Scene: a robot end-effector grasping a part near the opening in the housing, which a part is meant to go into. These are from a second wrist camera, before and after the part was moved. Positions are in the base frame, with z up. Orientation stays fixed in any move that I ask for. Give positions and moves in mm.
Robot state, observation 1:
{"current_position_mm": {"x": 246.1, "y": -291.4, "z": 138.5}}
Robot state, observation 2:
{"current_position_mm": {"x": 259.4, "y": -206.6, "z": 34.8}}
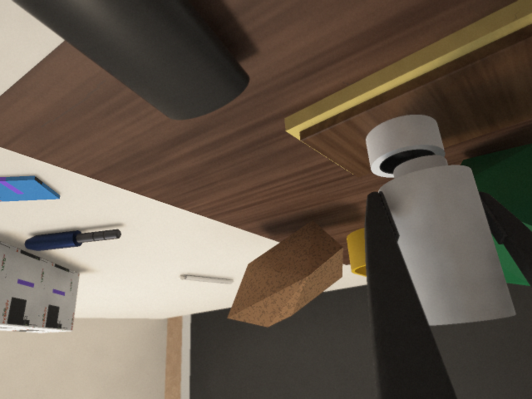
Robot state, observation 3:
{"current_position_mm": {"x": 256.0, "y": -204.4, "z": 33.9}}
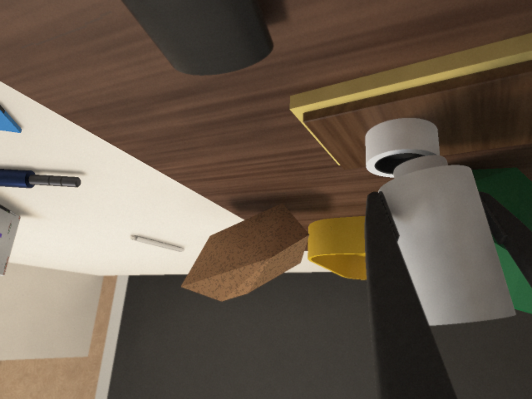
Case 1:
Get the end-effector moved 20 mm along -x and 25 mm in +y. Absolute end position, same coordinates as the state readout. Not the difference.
{"x": 236.0, "y": -179.4, "z": 33.9}
